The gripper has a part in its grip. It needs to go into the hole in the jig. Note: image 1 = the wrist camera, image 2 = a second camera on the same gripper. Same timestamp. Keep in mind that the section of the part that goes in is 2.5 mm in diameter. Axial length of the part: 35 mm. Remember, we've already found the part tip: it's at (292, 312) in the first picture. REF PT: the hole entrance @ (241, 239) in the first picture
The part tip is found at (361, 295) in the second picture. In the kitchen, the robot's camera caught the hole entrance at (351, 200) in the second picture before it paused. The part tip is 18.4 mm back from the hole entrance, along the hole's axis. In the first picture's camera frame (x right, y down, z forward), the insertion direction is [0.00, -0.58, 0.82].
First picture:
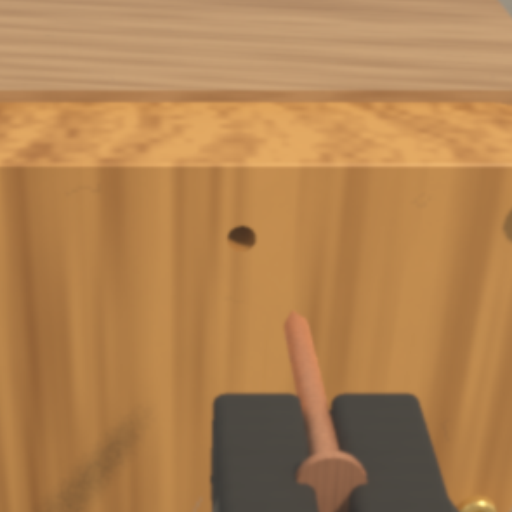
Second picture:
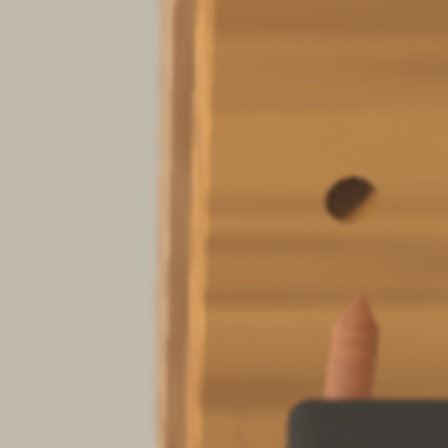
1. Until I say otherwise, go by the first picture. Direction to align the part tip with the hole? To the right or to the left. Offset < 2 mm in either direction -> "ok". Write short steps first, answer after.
Tip at (292, 312), hole at (241, 239)
Gap along the axis ≈ 18.4 mm
Pushed straight in, it lands at (278, 228)
Its miss has a component of 37.6 px to the right
Scale that way ≈ 8.62 px/mm
Offset = 37.6 / 8.62 = 4.4 mm
Final answer: left

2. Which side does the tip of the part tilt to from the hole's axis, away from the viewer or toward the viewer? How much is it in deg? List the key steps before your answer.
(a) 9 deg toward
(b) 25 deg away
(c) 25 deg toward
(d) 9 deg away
If it were straight, the part would be seen about 33° from end-on
It's seen about 24° from end-on
Its rear end leans 33 - 24 = 9° toward the viewer, so its tip points away from the viewer
Final answer: d

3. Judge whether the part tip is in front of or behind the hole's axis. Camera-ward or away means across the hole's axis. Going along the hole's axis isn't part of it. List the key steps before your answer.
The first picture: tip at (292, 312), hole at (241, 239)
The second picture: tip at (361, 295), hole at (351, 200)
Let g be the gap along the axis, d the offset away from the first picture's camera, and s the offset to the right in the first picture
s ≈ 4.4 mm
In the first picture it looks 8.1 mm out along the axis: 0.48 g + 0.88 d - 0.03 s = 8.1
In the second picture it looks -0.4 mm across the axis (right is positive): 1.0 d + 0.05 s = -0.4
Solving: g = 18.3 mm, d = -0.6 mm
Final answer: in front
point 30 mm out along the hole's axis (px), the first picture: (259, 389)
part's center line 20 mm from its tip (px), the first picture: (312, 401)
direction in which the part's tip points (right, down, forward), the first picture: [0.02, -0.44, 0.90]
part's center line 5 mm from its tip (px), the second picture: (354, 344)
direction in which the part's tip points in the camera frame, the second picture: [0.16, -0.58, 0.80]
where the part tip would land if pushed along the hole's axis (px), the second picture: (333, 141)

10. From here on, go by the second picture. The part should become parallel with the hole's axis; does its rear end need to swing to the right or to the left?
right

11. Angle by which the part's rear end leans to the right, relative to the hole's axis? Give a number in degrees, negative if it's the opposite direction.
-9
